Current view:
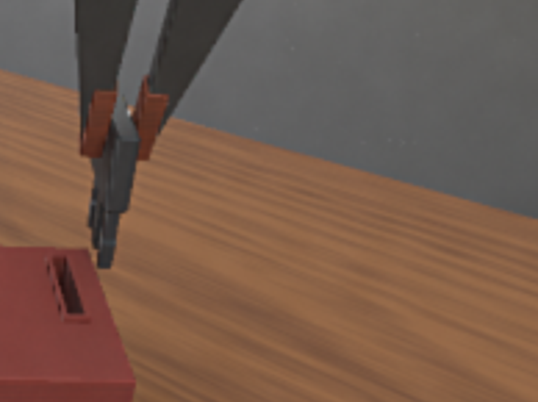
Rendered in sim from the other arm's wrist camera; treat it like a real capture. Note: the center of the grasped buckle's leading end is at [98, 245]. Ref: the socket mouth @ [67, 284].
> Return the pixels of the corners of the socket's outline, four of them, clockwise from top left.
[50, 256], [66, 256], [85, 315], [67, 314]
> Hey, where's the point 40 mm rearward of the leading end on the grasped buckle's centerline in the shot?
[118, 125]
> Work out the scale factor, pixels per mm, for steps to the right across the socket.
3.4
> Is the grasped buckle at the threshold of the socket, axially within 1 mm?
Yes
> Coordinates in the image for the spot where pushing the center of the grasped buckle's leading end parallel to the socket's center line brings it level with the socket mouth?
[98, 245]
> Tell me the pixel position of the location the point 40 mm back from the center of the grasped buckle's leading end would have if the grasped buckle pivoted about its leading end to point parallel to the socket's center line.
[118, 125]
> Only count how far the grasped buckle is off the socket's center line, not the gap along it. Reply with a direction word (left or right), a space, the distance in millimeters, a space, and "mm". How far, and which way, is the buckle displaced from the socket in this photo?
right 7.7 mm
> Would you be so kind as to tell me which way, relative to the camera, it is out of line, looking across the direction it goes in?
Away from the camera
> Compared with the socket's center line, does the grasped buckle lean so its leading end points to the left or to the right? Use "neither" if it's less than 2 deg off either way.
neither
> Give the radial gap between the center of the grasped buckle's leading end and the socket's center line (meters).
0.0282 m
